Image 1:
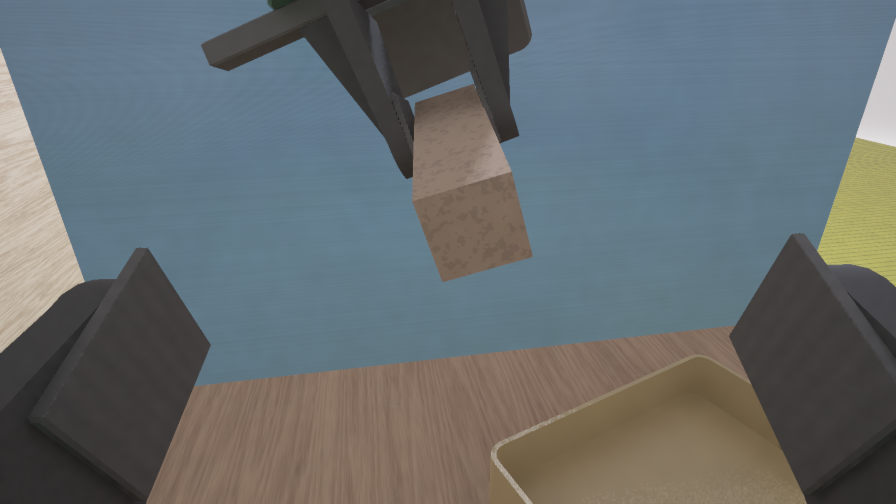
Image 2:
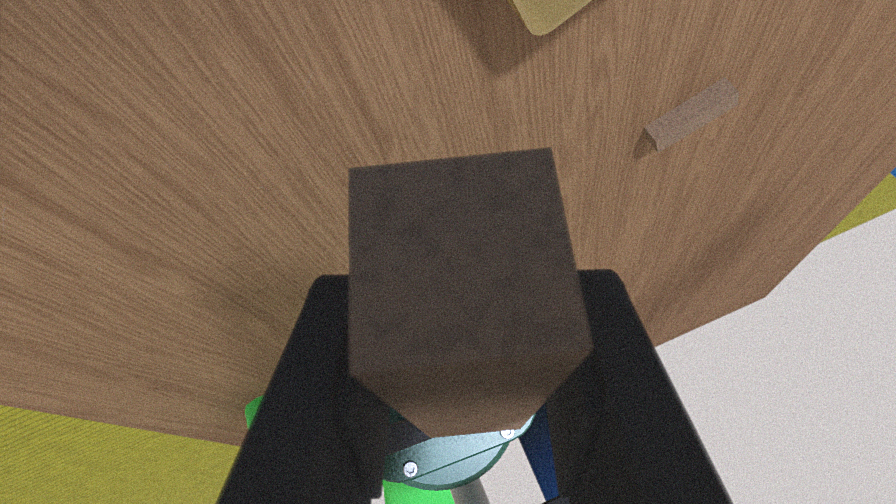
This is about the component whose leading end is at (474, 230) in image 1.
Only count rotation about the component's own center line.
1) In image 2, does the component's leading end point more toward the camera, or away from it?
Away
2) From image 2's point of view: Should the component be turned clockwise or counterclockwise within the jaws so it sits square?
Clockwise
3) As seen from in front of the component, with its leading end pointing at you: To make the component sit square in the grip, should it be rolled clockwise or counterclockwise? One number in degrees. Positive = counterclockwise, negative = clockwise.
5
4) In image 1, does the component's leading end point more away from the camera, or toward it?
Toward
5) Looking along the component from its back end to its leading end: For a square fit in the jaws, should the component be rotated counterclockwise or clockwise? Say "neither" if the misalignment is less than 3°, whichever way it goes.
Clockwise
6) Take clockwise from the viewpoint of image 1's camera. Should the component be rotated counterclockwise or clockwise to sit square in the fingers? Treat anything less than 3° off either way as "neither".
Counterclockwise
